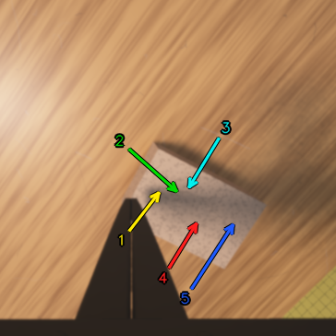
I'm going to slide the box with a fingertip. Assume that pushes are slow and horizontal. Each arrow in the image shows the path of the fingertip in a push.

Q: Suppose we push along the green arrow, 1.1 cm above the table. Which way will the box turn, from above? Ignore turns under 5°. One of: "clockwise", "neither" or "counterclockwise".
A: neither
